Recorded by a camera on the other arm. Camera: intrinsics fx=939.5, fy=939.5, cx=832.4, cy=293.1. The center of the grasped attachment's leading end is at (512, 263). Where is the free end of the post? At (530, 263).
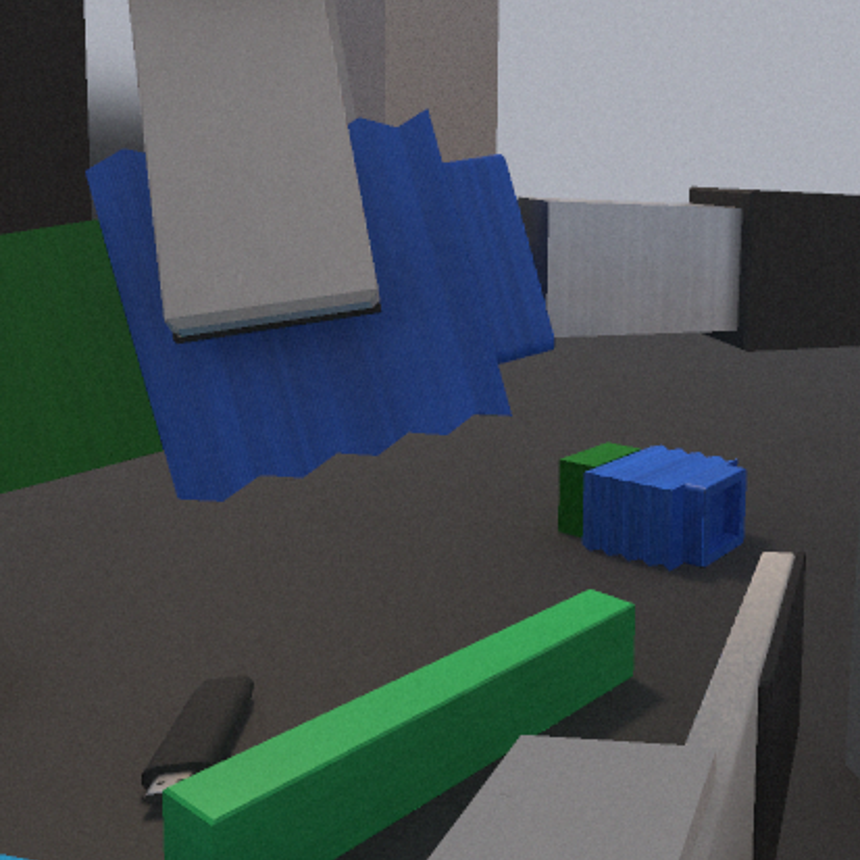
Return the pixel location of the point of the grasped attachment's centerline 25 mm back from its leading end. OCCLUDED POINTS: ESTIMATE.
(347, 299)

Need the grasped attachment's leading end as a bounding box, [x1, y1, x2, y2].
[474, 150, 558, 358]

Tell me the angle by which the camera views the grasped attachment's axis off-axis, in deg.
79°

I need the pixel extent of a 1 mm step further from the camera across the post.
1.4

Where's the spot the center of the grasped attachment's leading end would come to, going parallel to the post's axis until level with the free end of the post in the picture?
(538, 263)

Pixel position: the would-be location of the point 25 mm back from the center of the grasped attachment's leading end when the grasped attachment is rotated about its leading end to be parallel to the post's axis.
(342, 262)

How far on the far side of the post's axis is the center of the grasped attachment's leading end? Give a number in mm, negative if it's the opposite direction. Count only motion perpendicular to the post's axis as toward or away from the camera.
-4.9

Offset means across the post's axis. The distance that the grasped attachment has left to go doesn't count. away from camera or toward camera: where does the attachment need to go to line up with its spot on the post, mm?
away from camera, 4.9 mm

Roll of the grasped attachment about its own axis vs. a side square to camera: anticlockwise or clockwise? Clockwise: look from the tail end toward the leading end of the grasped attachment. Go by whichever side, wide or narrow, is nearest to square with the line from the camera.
anticlockwise

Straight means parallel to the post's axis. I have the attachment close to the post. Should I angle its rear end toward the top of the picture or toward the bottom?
Top

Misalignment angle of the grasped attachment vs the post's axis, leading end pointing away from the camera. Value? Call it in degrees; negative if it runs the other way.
-1

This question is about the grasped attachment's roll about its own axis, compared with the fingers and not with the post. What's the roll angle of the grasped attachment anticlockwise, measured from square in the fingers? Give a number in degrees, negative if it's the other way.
-18

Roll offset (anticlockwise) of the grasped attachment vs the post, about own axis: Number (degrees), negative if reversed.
13
